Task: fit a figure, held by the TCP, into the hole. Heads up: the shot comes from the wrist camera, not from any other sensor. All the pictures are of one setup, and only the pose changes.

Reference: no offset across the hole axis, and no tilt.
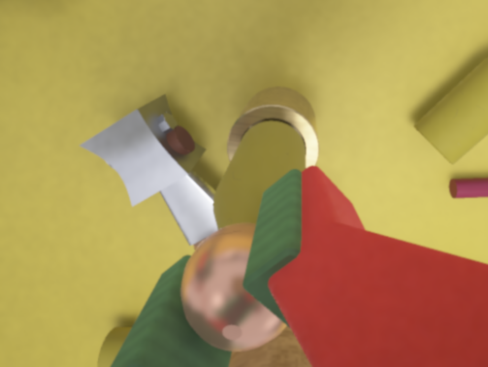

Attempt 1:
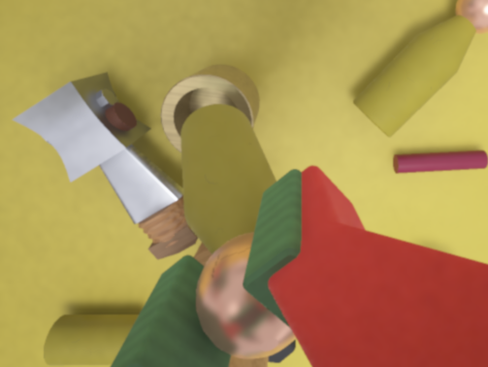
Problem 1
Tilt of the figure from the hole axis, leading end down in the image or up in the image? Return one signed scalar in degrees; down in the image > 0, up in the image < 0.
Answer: -10
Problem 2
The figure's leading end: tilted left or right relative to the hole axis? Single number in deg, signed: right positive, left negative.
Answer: -16
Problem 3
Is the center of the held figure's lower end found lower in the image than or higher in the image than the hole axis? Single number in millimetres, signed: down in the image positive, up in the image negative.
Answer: 1.7
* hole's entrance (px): [207, 120]
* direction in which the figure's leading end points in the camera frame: [-0.33, -0.46, 0.82]
